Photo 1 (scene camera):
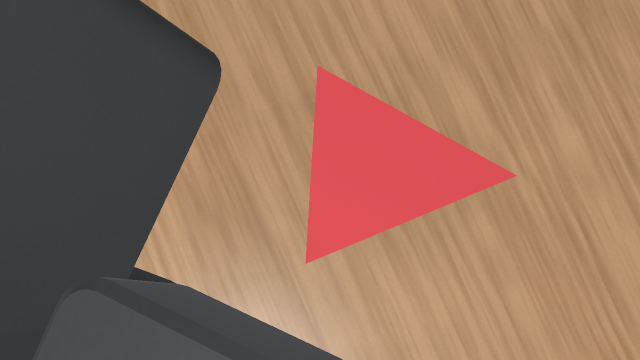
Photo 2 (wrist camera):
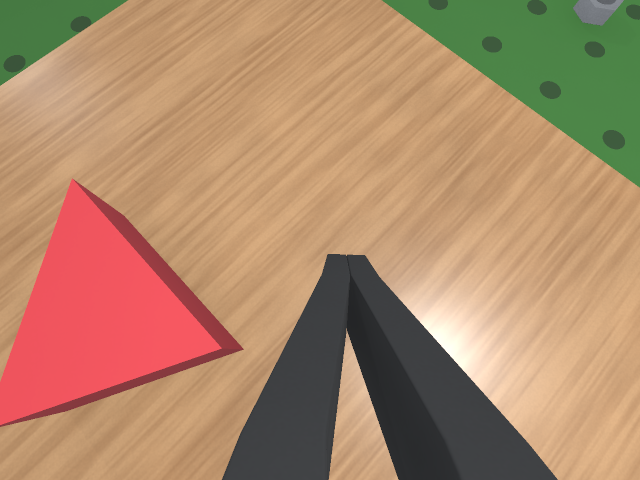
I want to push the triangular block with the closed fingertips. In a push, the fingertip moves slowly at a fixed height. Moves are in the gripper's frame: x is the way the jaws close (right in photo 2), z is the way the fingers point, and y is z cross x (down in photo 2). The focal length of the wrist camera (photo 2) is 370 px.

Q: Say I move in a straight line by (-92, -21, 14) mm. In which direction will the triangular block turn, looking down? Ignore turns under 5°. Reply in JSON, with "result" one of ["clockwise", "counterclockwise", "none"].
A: {"result": "counterclockwise"}
